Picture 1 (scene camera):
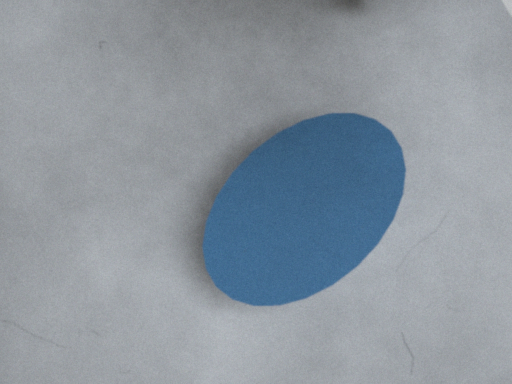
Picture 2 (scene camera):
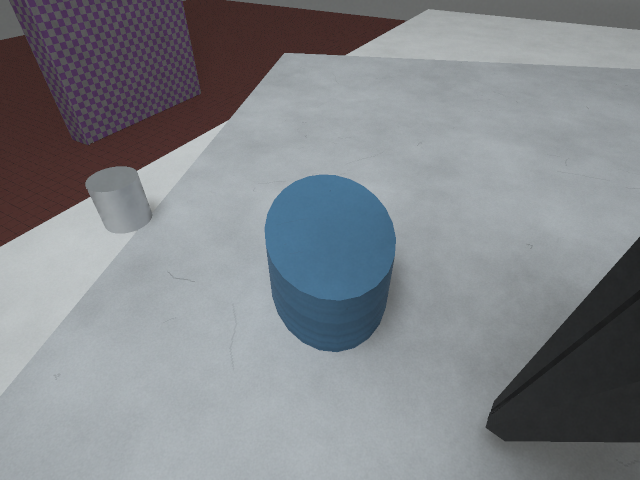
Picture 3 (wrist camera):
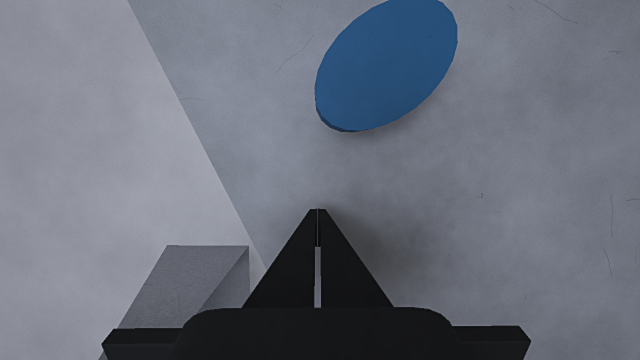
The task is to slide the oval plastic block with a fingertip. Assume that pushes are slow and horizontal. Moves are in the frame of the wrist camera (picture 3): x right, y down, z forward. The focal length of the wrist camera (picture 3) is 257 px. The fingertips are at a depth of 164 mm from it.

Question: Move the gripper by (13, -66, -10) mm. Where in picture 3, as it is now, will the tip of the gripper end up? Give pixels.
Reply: (339, 104)

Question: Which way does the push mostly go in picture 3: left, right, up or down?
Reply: up

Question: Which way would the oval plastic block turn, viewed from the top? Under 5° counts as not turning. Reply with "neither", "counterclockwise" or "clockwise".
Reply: clockwise
